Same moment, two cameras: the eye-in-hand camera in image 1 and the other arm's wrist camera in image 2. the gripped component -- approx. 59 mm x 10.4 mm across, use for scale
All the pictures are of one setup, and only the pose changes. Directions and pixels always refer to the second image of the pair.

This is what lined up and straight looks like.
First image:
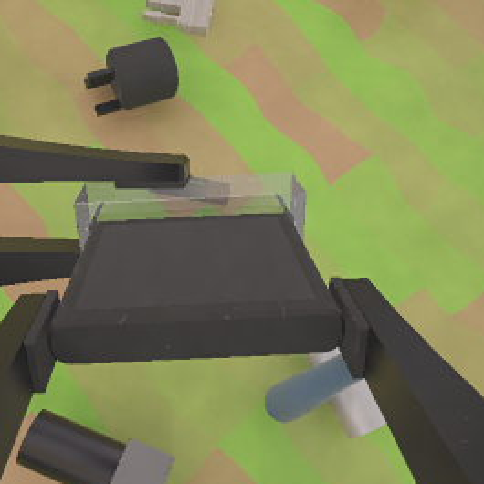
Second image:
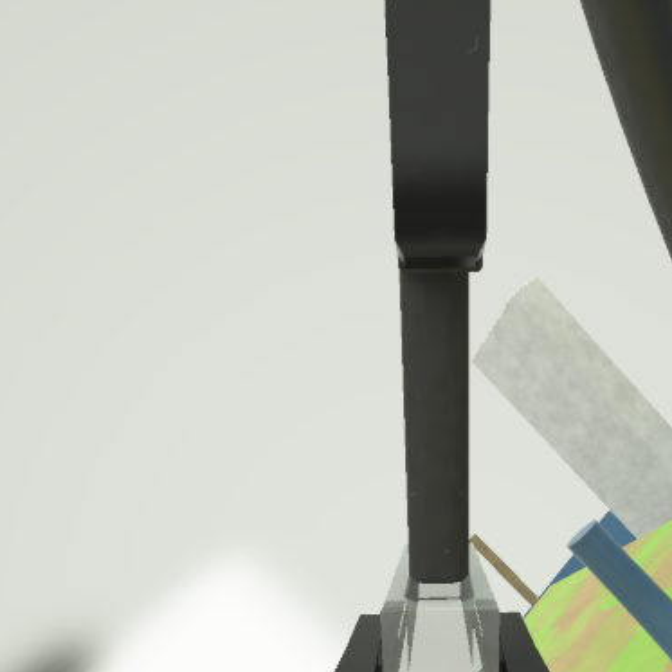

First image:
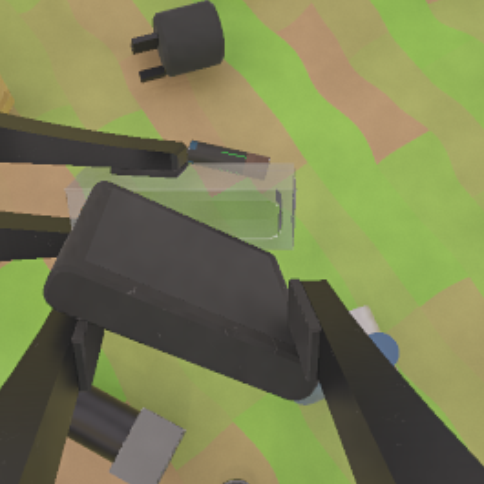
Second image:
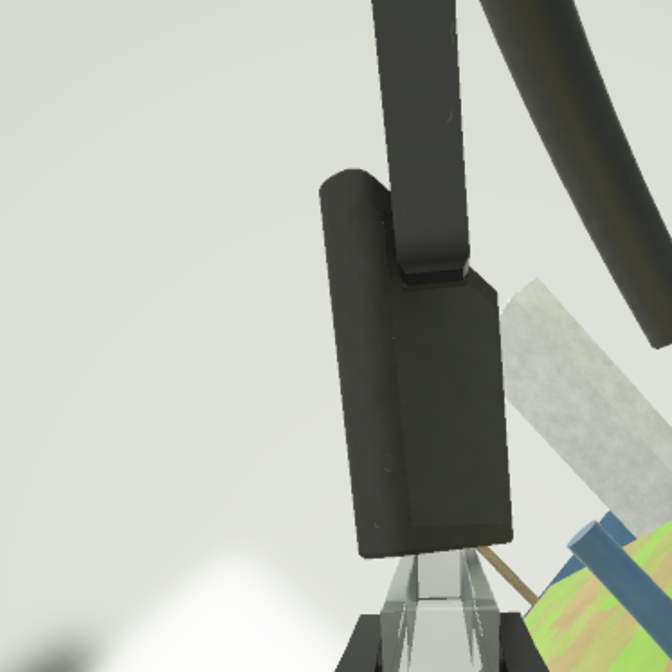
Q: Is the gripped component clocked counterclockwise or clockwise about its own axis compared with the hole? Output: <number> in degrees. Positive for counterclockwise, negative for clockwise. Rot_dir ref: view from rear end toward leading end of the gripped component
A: -28
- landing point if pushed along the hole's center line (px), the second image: (450, 564)

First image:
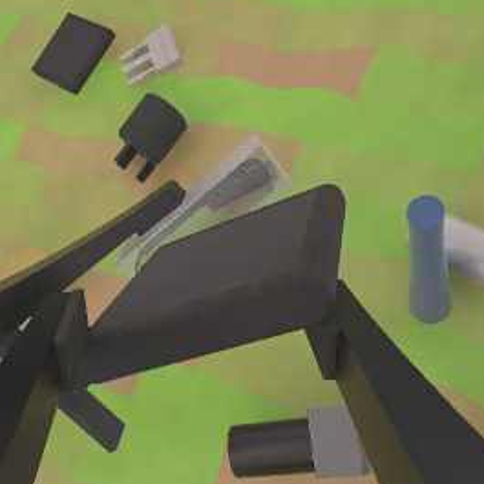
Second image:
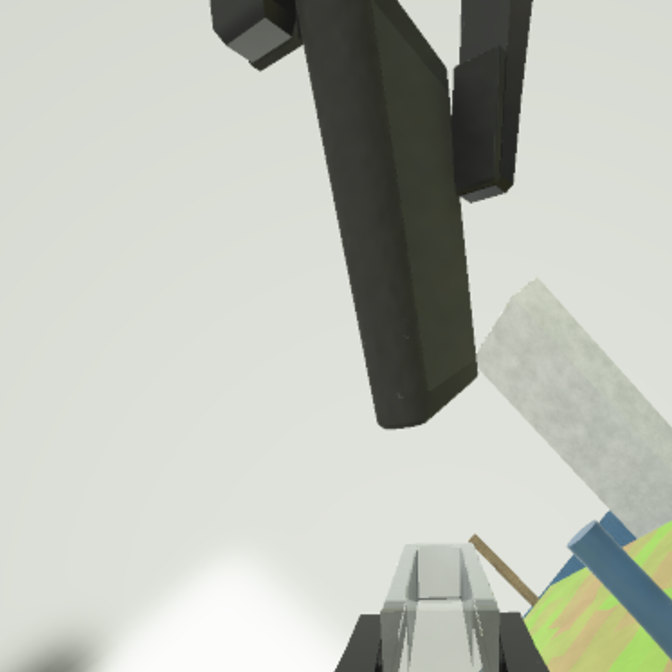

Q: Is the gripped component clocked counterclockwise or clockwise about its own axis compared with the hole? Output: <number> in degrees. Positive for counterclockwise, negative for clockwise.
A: -15
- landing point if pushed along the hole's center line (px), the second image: (439, 553)

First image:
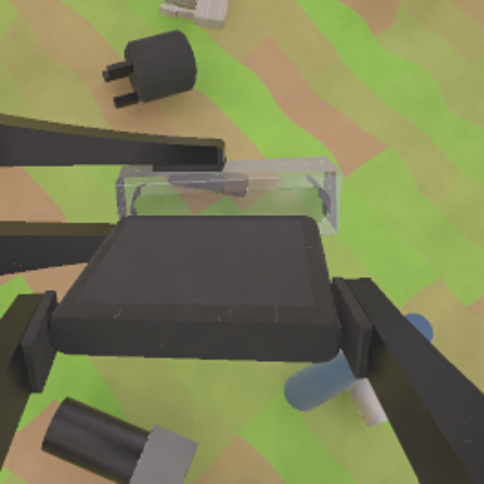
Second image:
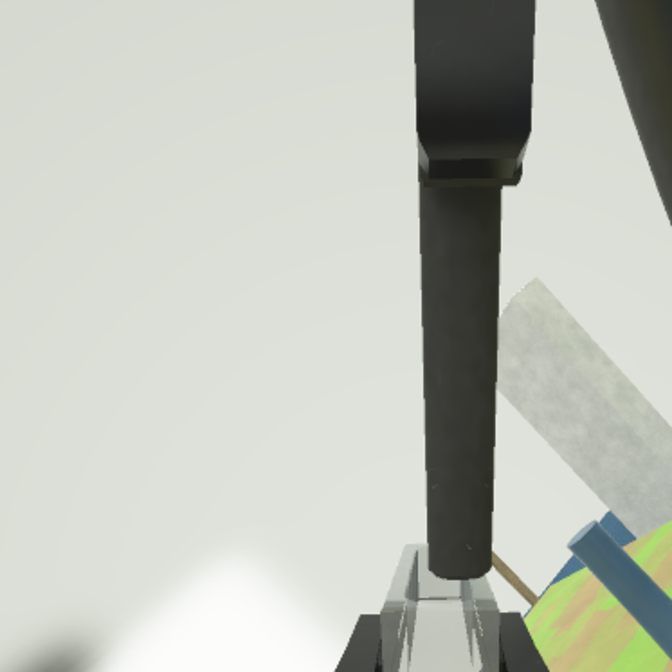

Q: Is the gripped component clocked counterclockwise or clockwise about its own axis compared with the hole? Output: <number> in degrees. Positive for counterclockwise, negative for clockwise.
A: 0
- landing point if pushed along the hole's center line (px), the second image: (455, 571)
